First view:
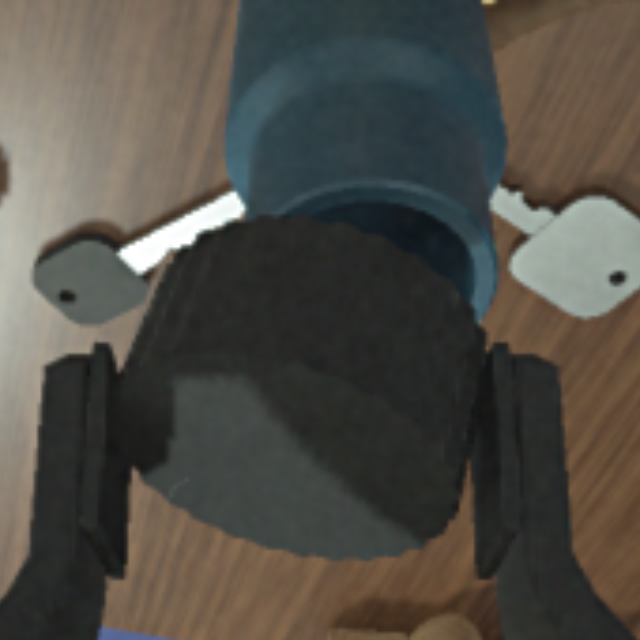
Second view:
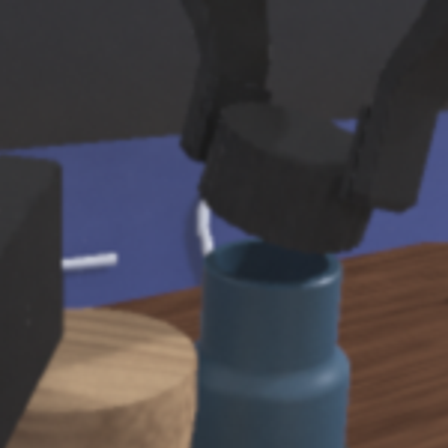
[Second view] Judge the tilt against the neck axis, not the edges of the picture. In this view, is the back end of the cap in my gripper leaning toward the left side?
No
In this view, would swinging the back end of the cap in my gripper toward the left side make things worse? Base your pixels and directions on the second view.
No
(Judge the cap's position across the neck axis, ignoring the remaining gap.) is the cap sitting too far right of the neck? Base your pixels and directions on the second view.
yes
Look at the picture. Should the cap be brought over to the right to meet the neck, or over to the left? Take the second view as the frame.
left
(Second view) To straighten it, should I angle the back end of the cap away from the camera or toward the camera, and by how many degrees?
Away from the camera, 4 degrees
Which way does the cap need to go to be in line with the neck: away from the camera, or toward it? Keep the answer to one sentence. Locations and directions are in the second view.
It needs to go away from the camera.
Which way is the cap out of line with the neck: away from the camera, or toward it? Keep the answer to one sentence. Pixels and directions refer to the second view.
It is out of line toward the camera.
